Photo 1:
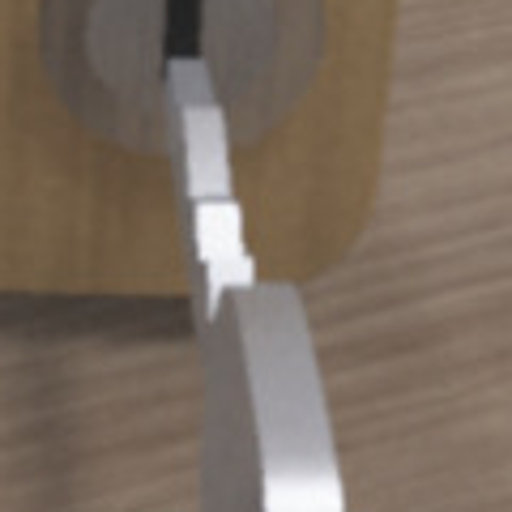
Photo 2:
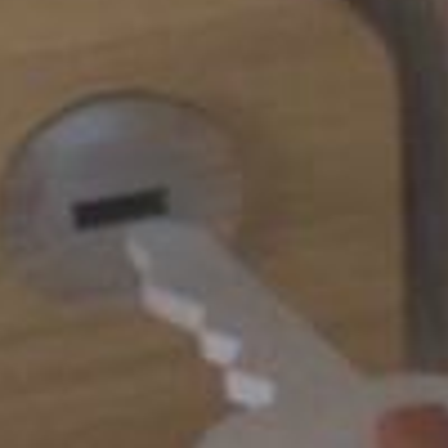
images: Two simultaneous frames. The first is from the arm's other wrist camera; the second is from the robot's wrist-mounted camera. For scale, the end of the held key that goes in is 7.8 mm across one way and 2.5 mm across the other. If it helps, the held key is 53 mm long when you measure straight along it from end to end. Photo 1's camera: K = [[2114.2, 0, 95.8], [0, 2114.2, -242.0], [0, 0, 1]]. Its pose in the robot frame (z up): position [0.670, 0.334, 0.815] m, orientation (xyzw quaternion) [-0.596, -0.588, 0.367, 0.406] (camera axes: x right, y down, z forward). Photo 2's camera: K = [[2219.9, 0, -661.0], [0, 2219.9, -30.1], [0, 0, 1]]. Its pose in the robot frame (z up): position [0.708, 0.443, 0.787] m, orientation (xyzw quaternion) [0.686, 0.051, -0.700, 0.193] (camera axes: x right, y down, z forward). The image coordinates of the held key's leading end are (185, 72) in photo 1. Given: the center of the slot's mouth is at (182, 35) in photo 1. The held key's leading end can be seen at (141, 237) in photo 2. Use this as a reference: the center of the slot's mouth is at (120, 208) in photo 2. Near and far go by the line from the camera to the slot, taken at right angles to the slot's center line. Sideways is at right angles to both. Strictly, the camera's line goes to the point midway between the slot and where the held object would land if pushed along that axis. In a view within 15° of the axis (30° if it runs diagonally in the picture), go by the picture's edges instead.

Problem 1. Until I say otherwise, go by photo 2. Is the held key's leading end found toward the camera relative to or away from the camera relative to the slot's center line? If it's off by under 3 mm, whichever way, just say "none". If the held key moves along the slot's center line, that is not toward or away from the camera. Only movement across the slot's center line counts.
none
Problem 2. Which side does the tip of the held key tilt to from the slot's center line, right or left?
left
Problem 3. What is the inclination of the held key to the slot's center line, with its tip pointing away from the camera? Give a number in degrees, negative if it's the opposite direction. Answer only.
1
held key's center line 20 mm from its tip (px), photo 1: (218, 267)
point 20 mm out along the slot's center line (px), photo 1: (196, 200)
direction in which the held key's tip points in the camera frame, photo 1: [-0.06, -0.47, 0.88]
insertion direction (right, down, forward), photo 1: [-0.01, -0.40, 0.92]
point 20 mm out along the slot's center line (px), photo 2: (211, 331)
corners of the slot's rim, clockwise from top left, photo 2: (71, 203), (166, 185), (169, 214), (74, 231)
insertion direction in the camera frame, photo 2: [-0.02, -0.37, 0.93]
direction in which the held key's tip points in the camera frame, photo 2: [-0.08, -0.30, 0.95]
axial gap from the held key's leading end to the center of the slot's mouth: 5 mm
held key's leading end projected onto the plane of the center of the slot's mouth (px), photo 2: (120, 208)
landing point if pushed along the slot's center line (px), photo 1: (182, 35)
